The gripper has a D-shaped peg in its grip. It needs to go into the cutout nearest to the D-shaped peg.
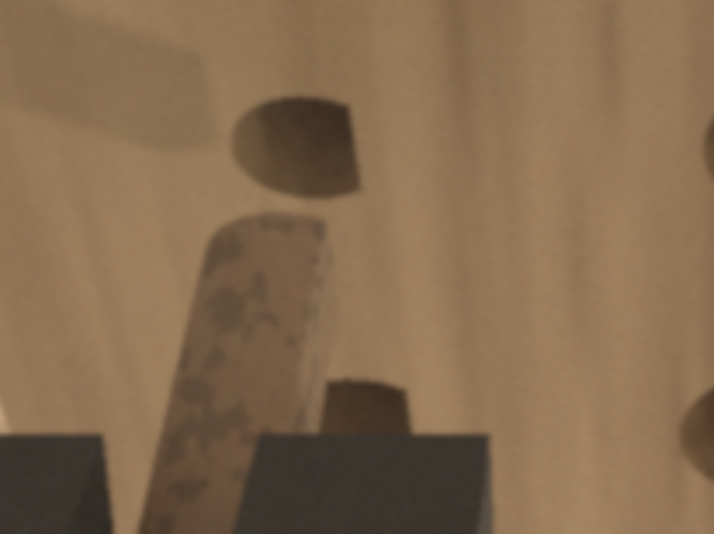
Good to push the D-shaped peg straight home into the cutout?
Yes. It's lined up and straight, so push it straight in.
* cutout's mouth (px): (309, 148)
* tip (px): (286, 263)
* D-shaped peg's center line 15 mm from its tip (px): (241, 486)
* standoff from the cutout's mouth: 9.1 mm
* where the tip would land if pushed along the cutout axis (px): (309, 148)
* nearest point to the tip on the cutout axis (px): (286, 263)
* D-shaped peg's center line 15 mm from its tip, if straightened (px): (241, 486)
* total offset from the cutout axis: 0.1 mm
